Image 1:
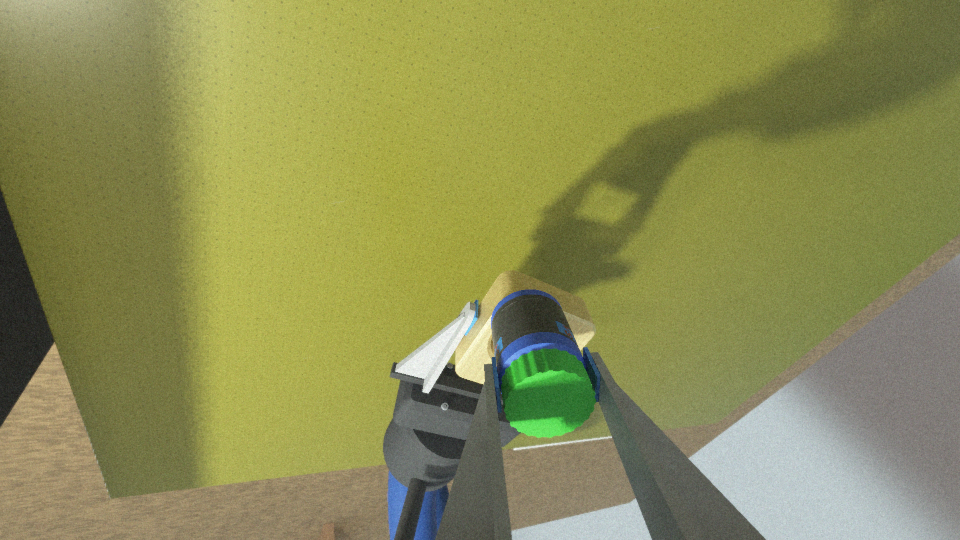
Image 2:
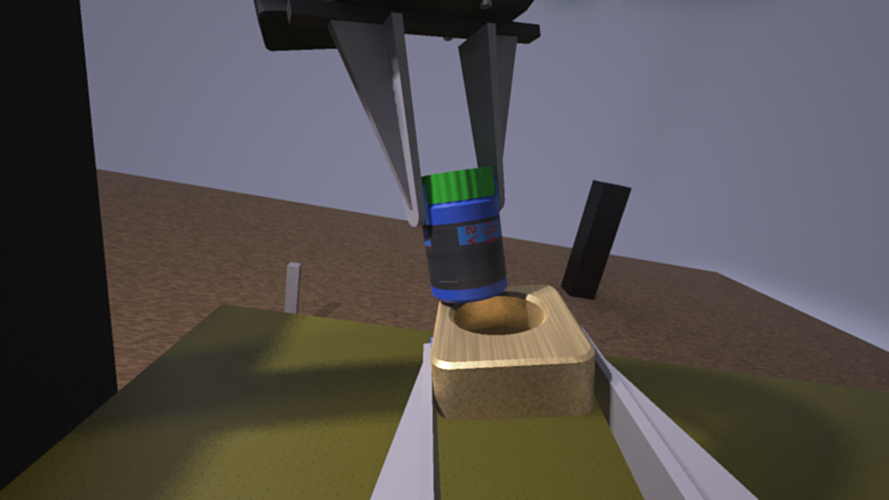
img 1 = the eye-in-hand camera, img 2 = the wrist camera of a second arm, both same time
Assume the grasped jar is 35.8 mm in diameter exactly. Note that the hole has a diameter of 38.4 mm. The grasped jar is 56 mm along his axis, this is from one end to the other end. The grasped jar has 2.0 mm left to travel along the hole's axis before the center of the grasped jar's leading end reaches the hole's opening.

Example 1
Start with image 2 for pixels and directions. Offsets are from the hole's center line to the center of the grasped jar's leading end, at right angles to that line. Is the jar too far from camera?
Yes
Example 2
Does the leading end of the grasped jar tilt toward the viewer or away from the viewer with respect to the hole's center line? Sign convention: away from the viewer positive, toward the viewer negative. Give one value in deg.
-6
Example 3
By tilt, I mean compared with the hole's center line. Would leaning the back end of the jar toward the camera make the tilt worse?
No
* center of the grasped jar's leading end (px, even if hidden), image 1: (526, 318)
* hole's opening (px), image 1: (527, 345)
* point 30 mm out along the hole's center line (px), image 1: (536, 392)
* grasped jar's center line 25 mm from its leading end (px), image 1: (535, 351)
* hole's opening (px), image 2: (497, 310)
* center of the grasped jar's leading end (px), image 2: (470, 291)
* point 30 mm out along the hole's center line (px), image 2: (493, 242)
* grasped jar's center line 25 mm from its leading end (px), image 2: (463, 240)
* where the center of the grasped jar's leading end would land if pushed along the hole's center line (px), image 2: (470, 295)
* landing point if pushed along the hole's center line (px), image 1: (525, 315)
